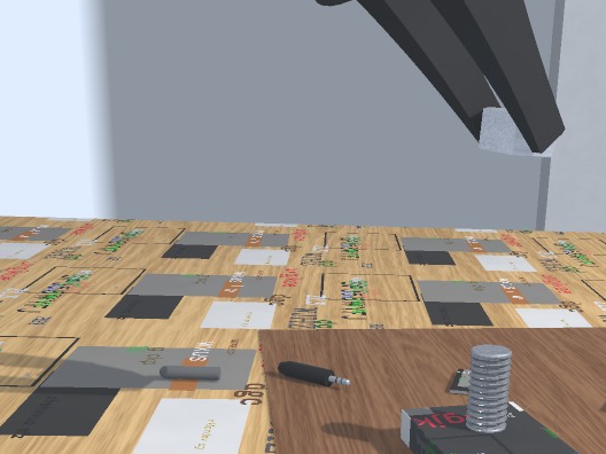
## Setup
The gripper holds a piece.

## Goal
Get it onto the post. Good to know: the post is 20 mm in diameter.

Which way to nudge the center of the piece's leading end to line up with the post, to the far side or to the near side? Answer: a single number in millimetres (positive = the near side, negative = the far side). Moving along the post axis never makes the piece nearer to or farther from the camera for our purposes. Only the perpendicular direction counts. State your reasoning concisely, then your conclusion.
Bottom at (516, 151), post at (491, 349)
Gap along the axis ≈ 90.2 mm
Pushed straight on, it lands at (501, 348)
Its miss has a component of 2.3 px to the far side
Scale that way ≈ 0.56 px/mm
Offset = 2.3 / 0.56 = 4.1 mm
Final answer: 4.1

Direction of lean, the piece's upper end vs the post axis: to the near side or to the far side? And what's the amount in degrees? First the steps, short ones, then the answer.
If it were straight, the piece would be seen about 86° from end-on
It's seen about 85° from end-on
Its upper end leans 86 - 85 = 1° to the near side, so its bottom points to the far side
Final answer: 1° to the near side

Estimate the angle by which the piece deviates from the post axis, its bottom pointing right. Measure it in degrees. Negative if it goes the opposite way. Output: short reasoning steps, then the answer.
Bottom at (516, 151)
10 mm back along its center line: (520, 128)
If it were straight, that would be at (518, 128)
The difference has a component of 1.4 px right
At about 2.29 px/mm, that's 1.4 / 2.29 = 0.6 mm
Its upper end leans asin(0.6 / 10) = 3° that way, so its bottom points left
Final answer: -3

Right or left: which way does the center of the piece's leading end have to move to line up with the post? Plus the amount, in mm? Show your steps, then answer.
Bottom at (516, 151), post at (491, 349)
Gap along the axis ≈ 90.2 mm
Pushed straight on, it lands at (501, 348)
Its miss has a component of 10.1 px right
Scale that way ≈ 2.12 px/mm
Offset = 10.1 / 2.12 = 4.8 mm
Final answer: 4.8 mm left
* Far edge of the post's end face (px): (491, 344)
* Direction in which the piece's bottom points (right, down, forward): [-0.09, 0.92, 0.37]
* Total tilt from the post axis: 4°
